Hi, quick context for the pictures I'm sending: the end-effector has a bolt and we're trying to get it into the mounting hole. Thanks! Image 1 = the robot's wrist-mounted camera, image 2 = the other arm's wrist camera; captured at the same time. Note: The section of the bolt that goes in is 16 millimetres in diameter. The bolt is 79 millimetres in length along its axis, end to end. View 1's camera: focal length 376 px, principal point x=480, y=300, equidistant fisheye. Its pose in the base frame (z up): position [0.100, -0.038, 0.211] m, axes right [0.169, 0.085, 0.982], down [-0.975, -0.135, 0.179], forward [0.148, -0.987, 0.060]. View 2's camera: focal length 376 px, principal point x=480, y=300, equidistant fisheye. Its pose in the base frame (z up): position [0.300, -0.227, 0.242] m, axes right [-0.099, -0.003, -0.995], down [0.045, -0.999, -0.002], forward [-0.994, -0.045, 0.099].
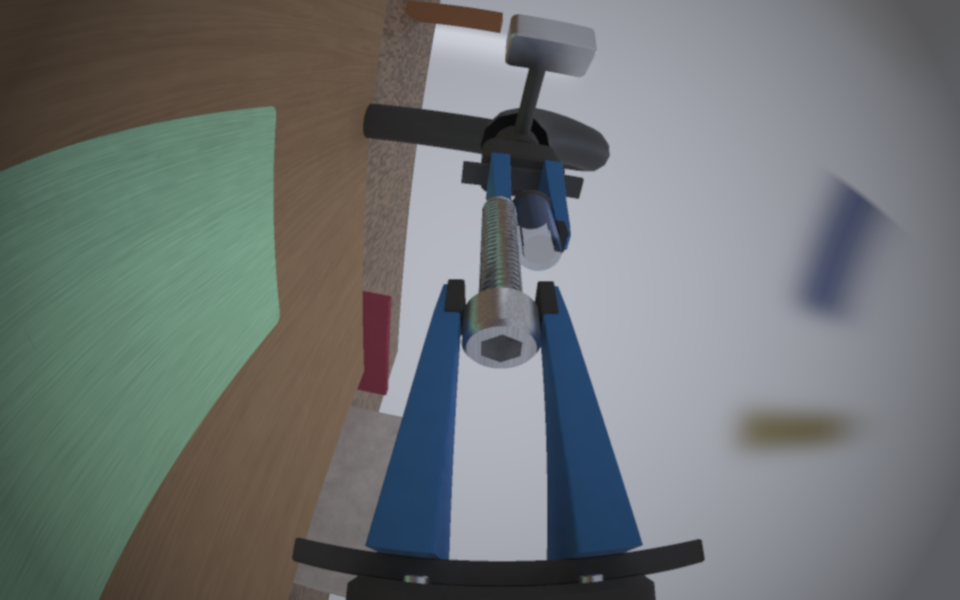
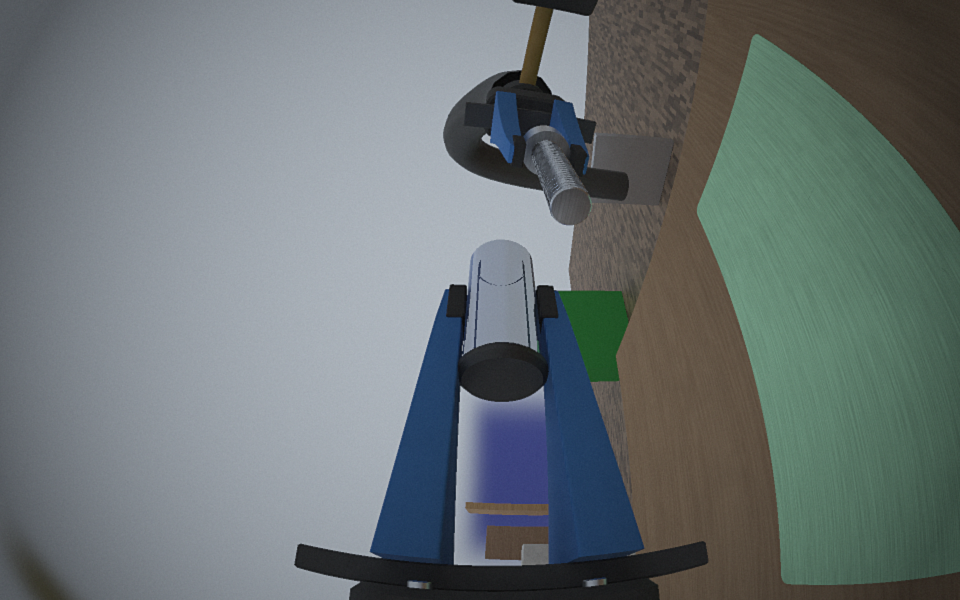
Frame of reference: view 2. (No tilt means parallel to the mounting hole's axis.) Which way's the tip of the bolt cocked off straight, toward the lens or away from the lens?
Toward
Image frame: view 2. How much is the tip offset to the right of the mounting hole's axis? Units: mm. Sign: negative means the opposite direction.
+28.6
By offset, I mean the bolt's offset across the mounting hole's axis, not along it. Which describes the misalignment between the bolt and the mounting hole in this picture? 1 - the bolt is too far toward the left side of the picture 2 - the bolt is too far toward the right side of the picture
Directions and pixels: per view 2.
2
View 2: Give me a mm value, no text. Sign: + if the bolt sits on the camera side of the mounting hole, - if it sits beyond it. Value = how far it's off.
17.9
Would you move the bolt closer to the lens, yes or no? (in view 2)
No
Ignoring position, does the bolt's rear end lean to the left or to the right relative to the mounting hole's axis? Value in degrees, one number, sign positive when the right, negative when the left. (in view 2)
-1.9
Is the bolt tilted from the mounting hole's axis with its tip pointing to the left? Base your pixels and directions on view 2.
no
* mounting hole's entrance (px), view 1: x=539, y=252
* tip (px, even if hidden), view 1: x=498, y=210
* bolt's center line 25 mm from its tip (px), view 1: x=499, y=242
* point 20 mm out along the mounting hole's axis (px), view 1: x=543, y=275
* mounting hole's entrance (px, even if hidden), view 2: x=501, y=265
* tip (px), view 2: x=571, y=207
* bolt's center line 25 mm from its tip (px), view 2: x=559, y=181
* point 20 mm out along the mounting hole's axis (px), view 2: x=500, y=234
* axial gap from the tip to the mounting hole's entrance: 5.3 mm
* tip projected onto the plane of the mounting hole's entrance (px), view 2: x=573, y=215
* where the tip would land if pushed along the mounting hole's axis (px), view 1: x=498, y=205
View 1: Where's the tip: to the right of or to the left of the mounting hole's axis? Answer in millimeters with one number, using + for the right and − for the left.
-17.0
